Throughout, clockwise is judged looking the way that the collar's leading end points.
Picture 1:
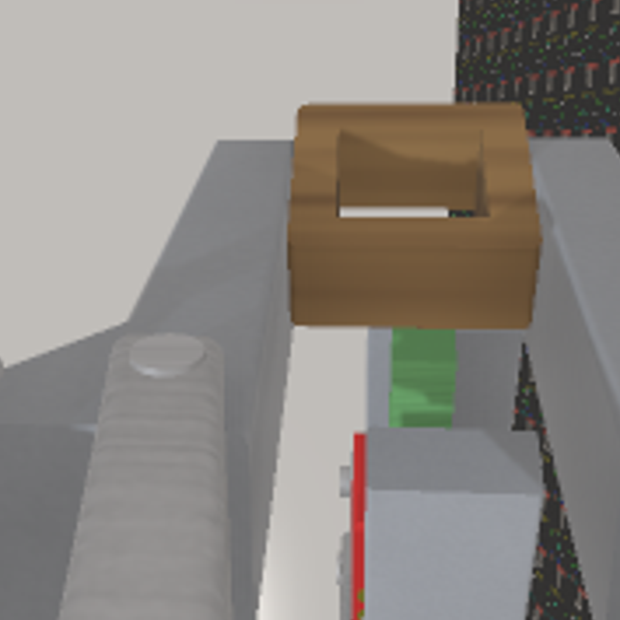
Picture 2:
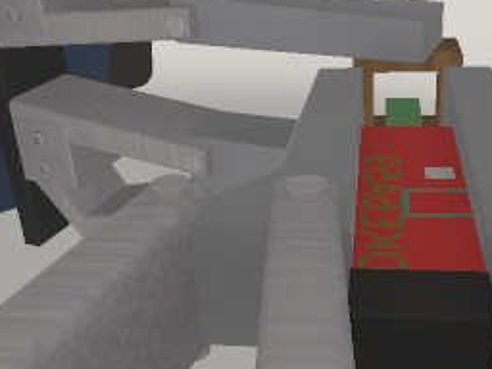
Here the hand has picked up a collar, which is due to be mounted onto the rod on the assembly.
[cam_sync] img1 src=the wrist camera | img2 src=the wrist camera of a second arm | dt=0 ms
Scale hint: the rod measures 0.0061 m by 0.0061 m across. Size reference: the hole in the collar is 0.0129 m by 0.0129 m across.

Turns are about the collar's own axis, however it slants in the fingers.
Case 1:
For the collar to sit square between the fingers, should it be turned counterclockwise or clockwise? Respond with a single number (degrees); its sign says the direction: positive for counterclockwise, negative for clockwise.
0
